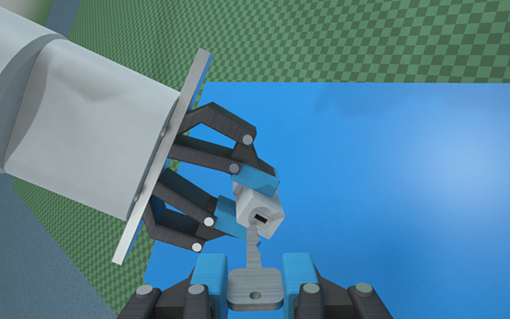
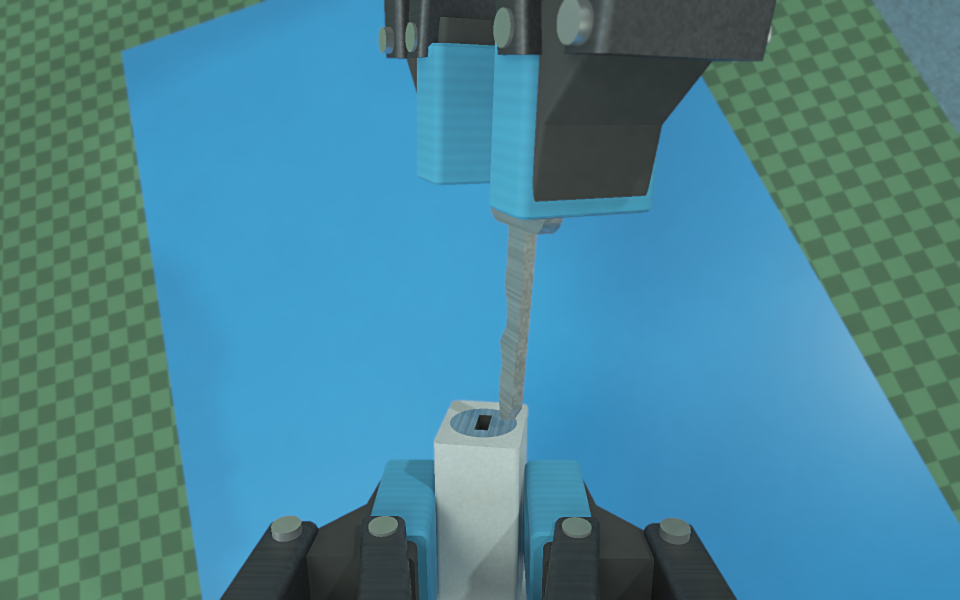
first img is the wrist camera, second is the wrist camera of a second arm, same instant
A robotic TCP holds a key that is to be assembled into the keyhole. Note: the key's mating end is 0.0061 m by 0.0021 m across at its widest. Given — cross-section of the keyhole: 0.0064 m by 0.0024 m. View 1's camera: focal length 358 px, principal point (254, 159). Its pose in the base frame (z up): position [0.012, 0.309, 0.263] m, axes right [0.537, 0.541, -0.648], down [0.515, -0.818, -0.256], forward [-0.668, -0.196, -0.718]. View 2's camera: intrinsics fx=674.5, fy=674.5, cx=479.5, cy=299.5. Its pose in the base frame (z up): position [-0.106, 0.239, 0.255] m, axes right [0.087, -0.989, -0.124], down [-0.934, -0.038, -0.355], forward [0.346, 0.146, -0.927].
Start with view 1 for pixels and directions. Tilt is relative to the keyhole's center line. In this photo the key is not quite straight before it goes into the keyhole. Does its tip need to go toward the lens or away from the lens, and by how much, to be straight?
Away from the lens, 2°
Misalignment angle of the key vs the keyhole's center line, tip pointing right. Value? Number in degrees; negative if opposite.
3
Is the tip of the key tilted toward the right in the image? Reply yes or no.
yes
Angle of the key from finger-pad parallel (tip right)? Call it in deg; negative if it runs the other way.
-1
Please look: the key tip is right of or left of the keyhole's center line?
Left
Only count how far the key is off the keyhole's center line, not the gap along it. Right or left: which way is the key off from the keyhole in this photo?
It's off to the left.
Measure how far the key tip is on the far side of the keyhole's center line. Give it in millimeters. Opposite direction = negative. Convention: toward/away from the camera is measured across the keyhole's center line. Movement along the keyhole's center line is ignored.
2.4
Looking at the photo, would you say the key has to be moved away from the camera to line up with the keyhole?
No
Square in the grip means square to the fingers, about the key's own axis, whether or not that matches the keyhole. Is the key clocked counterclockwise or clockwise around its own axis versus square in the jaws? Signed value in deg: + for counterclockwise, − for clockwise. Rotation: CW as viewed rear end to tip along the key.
0
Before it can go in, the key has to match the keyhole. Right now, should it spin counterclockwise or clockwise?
clockwise
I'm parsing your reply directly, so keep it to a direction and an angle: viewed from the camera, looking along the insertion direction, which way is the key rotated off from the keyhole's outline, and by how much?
counterclockwise 33°
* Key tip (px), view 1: (253, 226)
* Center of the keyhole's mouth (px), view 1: (260, 218)
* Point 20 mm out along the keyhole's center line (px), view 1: (264, 239)
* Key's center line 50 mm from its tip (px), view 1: (255, 301)
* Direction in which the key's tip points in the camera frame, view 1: [-0.02, -0.32, 0.95]
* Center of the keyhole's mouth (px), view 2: (483, 422)
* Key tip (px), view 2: (507, 417)
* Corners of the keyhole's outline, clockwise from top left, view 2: (479, 414), (492, 415), (487, 430), (474, 429)
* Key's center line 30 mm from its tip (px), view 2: (520, 251)
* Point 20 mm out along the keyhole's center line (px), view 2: (483, 315)
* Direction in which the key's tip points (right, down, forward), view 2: [-0.06, 0.96, 0.28]
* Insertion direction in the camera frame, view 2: [0.00, 0.97, 0.25]
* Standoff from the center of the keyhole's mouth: 1.9 mm
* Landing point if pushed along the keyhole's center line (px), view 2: (507, 427)
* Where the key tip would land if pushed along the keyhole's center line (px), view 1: (253, 224)
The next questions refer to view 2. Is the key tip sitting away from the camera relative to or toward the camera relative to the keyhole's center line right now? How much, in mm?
Toward, 1.9 mm
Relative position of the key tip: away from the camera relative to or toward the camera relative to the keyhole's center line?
Toward
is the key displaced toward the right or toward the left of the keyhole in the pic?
toward the right
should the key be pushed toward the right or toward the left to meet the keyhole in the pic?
toward the left
